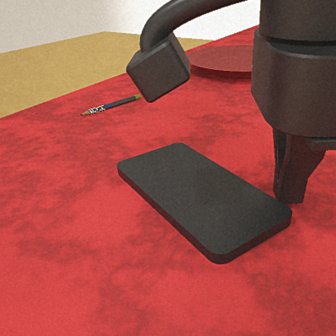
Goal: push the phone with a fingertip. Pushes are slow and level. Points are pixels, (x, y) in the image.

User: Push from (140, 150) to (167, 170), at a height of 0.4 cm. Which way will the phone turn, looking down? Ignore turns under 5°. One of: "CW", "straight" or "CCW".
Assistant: straight
